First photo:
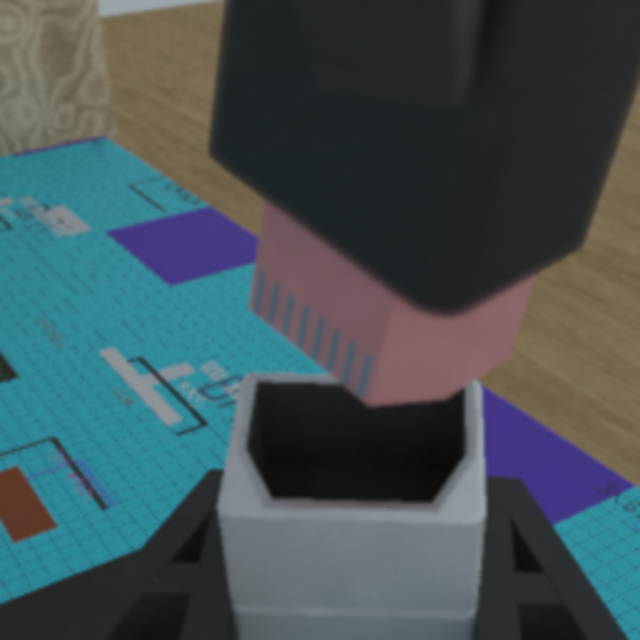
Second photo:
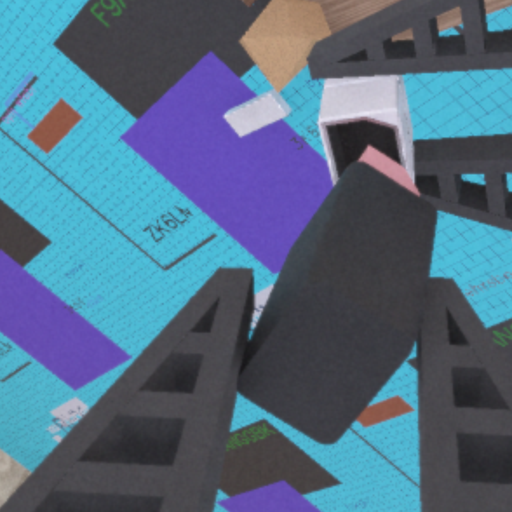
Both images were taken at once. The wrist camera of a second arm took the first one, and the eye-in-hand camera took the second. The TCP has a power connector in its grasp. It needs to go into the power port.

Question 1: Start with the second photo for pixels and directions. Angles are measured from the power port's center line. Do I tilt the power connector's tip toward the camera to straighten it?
Yes.
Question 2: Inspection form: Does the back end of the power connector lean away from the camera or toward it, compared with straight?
The back end leans 9° toward the camera.
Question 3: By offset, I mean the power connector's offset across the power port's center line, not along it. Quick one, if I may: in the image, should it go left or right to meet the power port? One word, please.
left
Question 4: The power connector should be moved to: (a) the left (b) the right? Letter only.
a
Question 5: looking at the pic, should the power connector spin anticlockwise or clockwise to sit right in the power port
anticlockwise
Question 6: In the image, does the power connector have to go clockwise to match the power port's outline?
No.
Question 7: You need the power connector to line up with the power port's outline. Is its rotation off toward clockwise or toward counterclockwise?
It's off toward clockwise.
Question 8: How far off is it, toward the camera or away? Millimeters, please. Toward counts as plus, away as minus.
+1.2 mm
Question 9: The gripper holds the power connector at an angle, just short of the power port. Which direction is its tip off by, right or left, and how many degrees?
Right, 7 degrees
